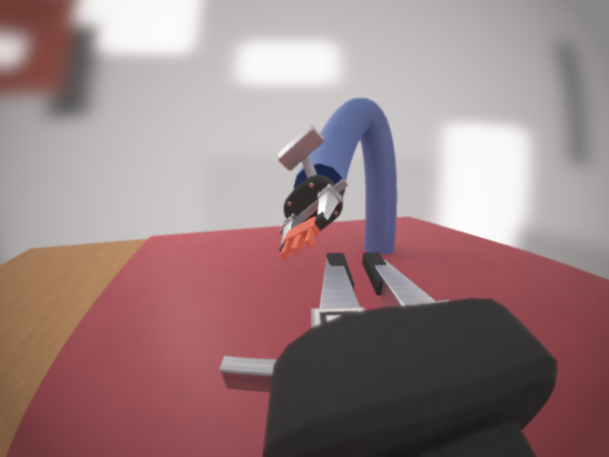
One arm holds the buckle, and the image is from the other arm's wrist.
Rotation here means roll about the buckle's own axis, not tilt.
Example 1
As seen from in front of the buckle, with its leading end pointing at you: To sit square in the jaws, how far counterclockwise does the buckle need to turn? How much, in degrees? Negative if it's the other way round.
10
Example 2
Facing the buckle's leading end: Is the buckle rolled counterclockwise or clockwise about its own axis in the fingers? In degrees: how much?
10° clockwise
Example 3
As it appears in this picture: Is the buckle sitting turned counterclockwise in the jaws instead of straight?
No
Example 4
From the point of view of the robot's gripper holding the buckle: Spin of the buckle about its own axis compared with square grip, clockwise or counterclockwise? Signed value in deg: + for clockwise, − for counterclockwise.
-10
